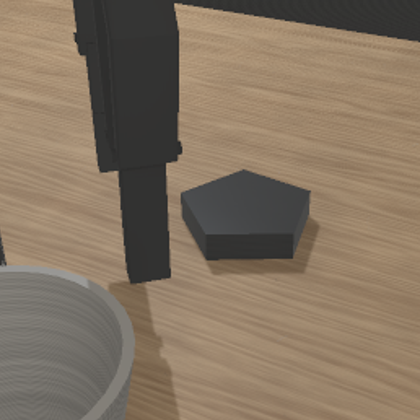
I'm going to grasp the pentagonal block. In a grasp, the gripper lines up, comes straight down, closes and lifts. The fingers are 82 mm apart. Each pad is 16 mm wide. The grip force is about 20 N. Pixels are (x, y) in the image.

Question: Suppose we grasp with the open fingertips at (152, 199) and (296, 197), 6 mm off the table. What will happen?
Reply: A finger hits the pentagonal block on the way in.
